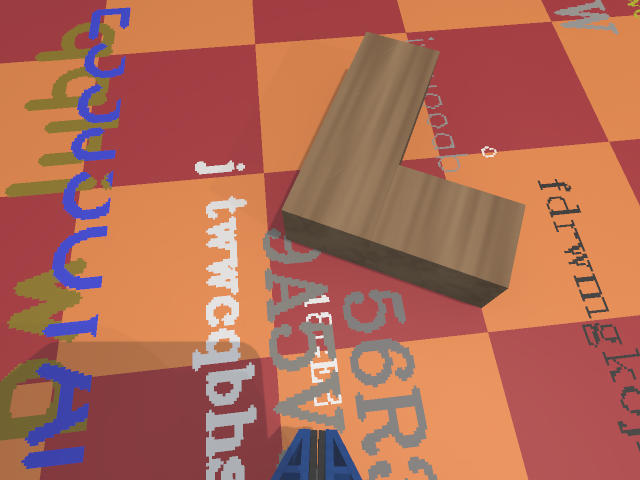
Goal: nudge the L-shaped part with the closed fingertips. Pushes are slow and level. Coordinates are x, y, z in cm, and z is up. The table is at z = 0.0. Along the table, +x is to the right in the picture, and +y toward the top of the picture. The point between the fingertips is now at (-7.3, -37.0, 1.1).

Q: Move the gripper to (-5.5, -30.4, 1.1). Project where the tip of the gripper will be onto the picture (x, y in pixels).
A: (382, 198)

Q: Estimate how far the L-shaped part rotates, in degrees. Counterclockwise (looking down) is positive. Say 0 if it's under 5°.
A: 0
